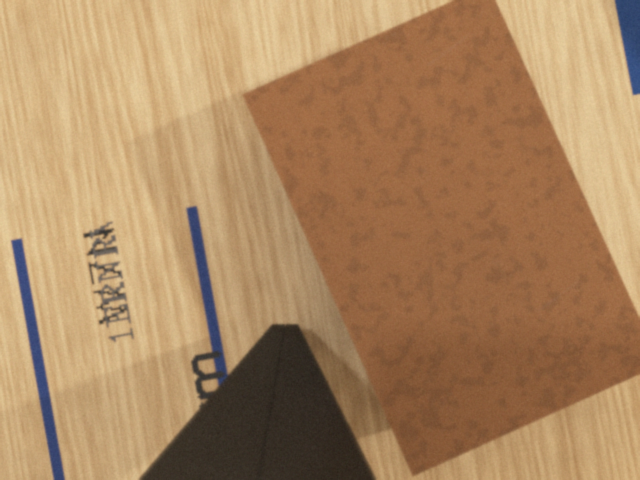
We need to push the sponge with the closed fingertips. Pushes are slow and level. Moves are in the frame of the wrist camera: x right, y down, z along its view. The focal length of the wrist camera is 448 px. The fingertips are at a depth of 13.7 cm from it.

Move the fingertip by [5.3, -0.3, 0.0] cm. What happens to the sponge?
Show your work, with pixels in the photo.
The push goes from [285, 344] to [458, 335].
In the photo, it goes mostly right.
The center of mass is at [435, 231]. Projected to the push's height, it's at [428, 231].
The push's line passes below the center of mass.
Pushing right, below the center of mass, turns it counterclockwise.
Answer: It slides, and turns counterclockwise by about 30° (seen from above).

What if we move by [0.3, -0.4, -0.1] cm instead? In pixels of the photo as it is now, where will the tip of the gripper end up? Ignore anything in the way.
[294, 333]

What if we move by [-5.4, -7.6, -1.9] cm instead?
[75, 74]
